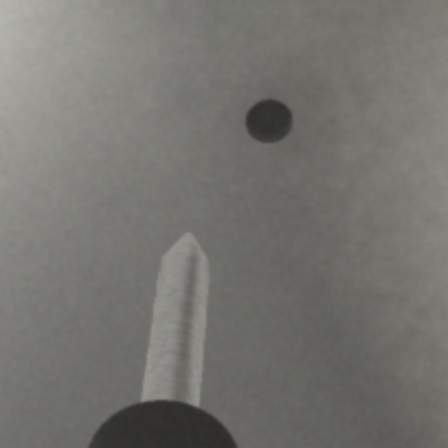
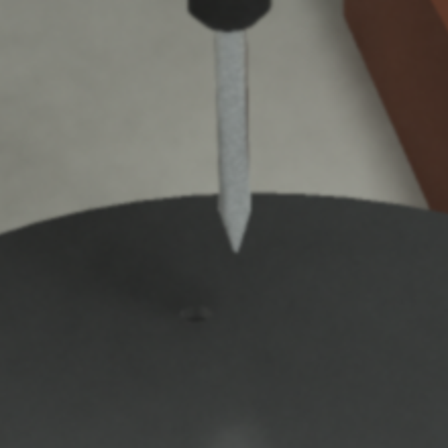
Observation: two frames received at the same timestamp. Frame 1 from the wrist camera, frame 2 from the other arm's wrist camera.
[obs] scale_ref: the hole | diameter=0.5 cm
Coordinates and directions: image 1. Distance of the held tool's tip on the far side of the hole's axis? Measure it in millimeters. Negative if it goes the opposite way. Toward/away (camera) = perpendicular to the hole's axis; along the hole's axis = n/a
+4.2
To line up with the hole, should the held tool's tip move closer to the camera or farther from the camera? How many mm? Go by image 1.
Closer, 4.2 mm
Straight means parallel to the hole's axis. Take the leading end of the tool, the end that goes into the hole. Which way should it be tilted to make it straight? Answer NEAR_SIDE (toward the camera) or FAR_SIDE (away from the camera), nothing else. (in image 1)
NEAR_SIDE
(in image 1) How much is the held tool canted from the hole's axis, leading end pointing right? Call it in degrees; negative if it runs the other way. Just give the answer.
+3
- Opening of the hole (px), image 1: (269, 121)
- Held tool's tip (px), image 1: (188, 235)
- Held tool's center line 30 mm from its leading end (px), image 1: (170, 401)
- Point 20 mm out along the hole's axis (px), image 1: (281, 209)
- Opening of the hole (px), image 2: (196, 313)
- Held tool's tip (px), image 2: (235, 250)
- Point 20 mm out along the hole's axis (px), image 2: (194, 199)
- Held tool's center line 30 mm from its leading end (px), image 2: (231, 67)
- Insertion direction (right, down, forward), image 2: [0.03, 0.79, 0.61]
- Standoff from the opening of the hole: 15.4 mm
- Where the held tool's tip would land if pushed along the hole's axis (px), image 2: (235, 338)
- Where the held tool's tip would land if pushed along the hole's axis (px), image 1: (186, 165)
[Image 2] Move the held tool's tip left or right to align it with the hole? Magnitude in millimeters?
Left, 6.2 mm
